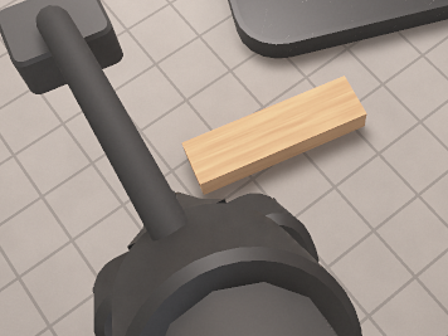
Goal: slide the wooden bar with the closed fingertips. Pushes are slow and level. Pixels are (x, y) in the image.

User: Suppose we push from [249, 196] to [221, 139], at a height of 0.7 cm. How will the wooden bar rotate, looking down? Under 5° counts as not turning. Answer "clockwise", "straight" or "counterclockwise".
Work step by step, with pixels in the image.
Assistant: In the image, it goes mostly up.
The center of mass is at [275, 134].
The push's line passes left of the center of mass.
Pushing up, left of the center of mass, turns it clockwise.
Answer: clockwise
